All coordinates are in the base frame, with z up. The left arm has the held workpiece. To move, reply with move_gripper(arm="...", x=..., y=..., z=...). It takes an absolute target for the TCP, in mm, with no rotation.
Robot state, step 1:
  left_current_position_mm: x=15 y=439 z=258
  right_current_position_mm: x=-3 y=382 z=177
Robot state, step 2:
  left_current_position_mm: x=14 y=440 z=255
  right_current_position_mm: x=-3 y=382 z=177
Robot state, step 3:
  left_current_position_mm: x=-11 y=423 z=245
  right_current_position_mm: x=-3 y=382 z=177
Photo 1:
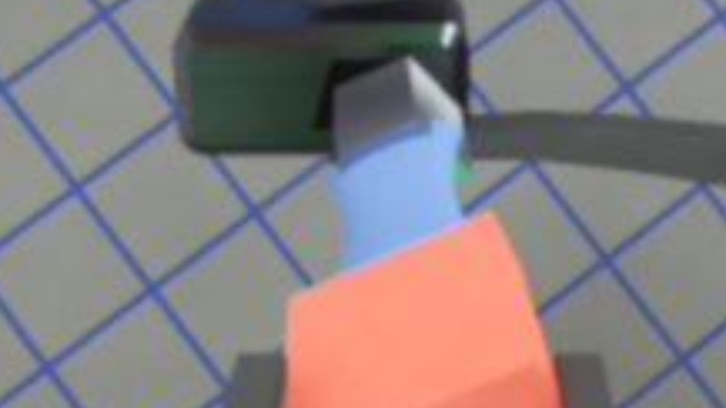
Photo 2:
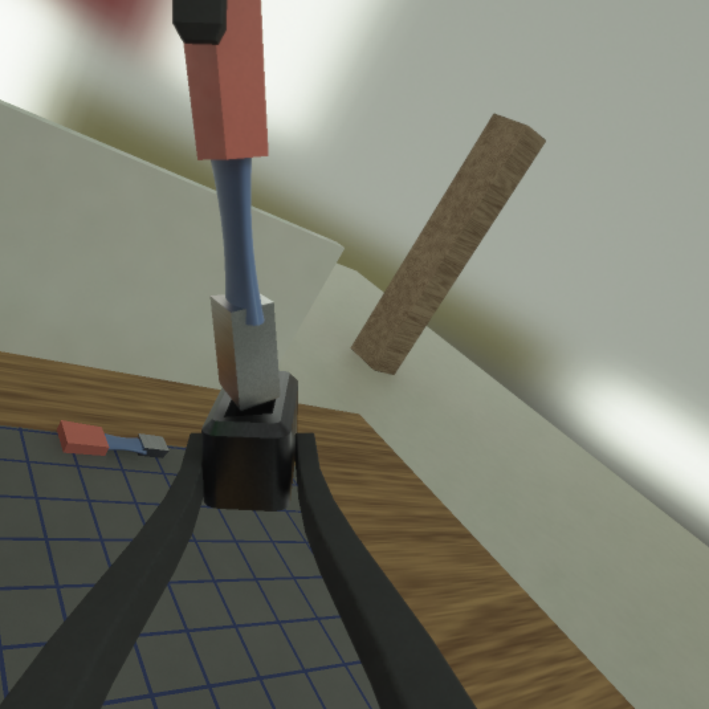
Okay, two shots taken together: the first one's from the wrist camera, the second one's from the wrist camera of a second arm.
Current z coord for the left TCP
245 mm
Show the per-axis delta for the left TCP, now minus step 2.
x=-25 y=-17 z=-10
